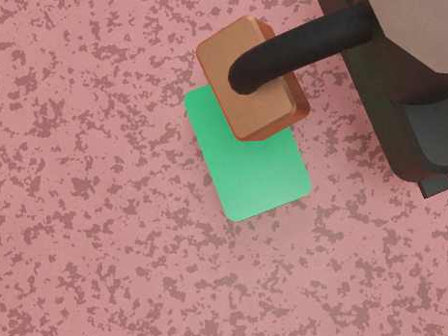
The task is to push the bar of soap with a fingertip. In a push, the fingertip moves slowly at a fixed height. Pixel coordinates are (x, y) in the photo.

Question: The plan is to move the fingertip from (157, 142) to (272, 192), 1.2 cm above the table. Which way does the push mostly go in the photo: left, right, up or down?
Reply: right

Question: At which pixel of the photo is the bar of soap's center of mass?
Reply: (247, 145)

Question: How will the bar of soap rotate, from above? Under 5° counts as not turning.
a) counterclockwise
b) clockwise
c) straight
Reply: a
